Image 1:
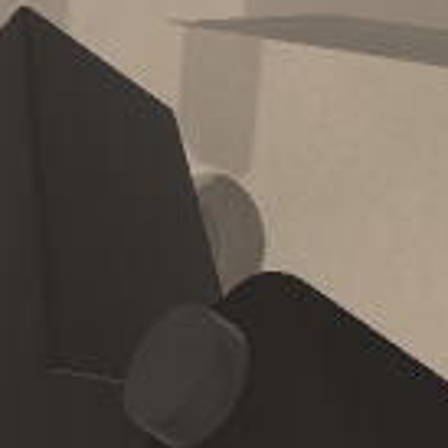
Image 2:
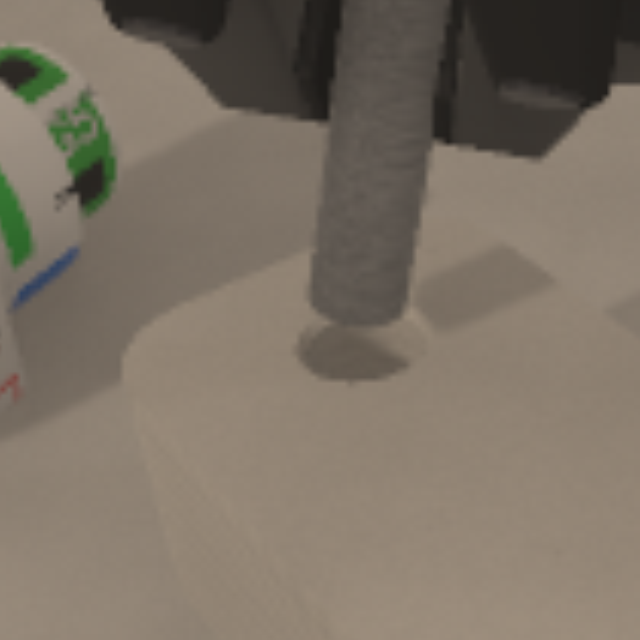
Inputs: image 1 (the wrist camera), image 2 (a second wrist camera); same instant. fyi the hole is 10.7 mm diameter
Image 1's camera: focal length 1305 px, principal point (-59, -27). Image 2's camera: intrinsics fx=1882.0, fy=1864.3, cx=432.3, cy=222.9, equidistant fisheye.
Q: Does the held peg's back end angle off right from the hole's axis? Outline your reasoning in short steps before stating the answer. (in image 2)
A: Tip at (357, 298)
20 mm back along its center line: (385, 99)
If it were straight, that would be at (323, 96)
The difference has a component of 60.6 px right
At about 12.41 px/mm, that's 60.6 / 12.41 = 4.9 mm
Its back end leans asin(4.9 / 20) = 14° that way, so its tip points left
=> yes
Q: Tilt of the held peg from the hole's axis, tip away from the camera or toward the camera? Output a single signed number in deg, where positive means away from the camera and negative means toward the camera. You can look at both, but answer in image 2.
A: 3
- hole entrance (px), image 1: (210, 232)
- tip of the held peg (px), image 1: (176, 240)
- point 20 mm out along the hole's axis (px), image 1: (45, 266)
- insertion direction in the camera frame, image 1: [0.79, -0.01, 0.62]
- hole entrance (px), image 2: (364, 340)
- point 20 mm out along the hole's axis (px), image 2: (331, 145)
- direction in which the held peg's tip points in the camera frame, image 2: [-0.13, 0.83, 0.55]
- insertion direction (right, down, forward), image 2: [0.12, 0.84, 0.53]
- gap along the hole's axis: 4.6 mm
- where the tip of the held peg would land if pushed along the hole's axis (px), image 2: (364, 340)
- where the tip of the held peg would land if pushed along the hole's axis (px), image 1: (210, 233)
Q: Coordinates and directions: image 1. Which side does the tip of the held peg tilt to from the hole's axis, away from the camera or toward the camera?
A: away
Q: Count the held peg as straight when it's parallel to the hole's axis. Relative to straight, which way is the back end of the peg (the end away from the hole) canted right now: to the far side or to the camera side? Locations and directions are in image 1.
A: Camera side
